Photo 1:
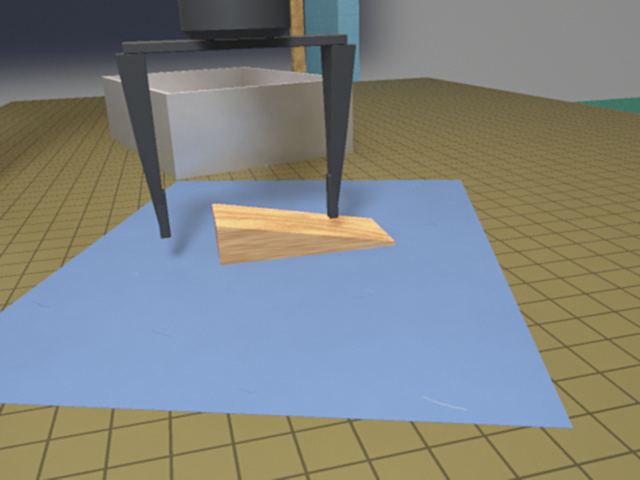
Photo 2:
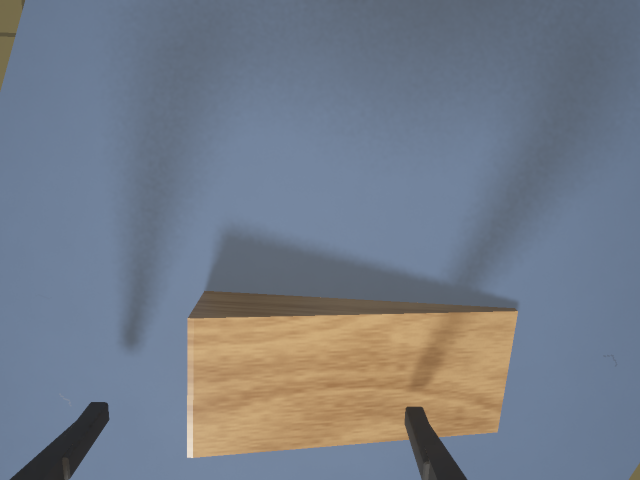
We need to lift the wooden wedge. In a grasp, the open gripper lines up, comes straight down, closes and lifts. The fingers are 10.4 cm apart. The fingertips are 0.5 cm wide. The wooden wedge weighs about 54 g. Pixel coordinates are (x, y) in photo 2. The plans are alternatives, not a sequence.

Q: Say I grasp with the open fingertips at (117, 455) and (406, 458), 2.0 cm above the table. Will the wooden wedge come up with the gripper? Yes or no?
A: No

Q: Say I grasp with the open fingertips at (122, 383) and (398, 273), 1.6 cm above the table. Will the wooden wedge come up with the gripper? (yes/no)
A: no
